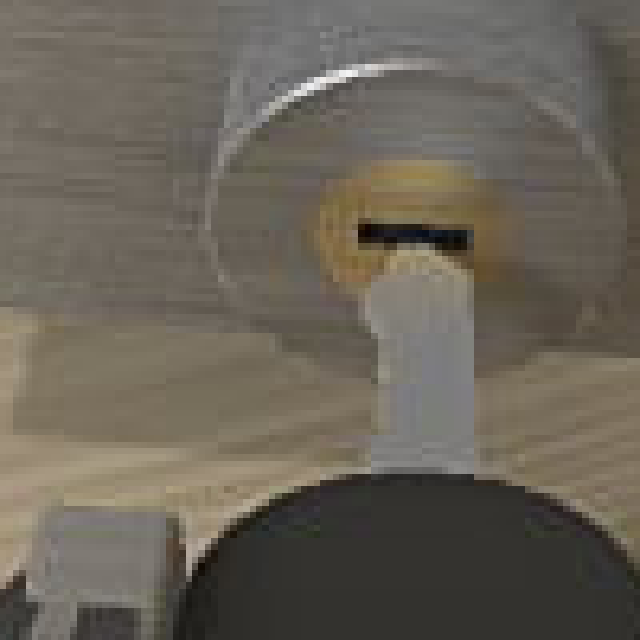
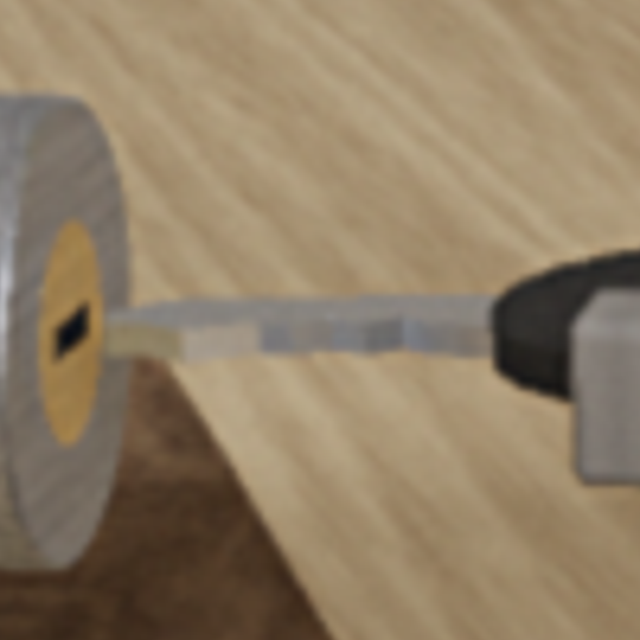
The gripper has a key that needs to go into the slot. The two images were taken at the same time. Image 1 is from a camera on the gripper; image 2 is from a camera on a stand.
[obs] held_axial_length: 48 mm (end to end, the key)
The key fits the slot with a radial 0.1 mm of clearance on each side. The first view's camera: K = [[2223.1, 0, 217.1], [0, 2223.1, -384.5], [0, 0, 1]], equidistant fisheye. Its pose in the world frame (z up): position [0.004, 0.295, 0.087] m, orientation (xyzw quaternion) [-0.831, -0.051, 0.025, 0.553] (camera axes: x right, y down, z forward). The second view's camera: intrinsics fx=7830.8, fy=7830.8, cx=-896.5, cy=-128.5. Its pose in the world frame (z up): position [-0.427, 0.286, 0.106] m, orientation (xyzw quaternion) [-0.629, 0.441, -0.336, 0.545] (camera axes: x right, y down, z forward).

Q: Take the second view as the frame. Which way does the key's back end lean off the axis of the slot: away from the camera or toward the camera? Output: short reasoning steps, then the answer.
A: If it were straight, the key would be seen about 75° from end-on
It's seen about 77° from end-on
Its back end leans 77 - 75 = 2° away from the camera, so its tip points toward the camera
Answer: away
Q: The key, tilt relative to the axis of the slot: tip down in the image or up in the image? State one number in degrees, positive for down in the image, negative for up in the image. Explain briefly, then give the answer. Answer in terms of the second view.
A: Tip at (109, 332)
20 mm back along its center line: (450, 327)
If it were straight, that would be at (447, 346)
The difference has a component of 19.5 px up in the image
At about 17.41 px/mm, that's 19.5 / 17.41 = 1.1 mm
Its back end leans asin(1.1 / 20) = 3° that way, so its tip points down in the image
Answer: 3
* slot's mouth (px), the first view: (414, 237)
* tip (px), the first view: (412, 258)
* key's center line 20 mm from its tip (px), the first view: (415, 459)
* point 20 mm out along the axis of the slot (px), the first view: (399, 442)
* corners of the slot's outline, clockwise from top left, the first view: (359, 220), (471, 227), (468, 253), (357, 245)
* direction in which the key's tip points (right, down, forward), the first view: [0.07, -0.34, 0.94]
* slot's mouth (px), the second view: (70, 332)
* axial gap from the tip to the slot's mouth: 2.4 mm
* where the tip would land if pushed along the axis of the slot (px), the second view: (70, 331)
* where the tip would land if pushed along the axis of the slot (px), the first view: (414, 235)
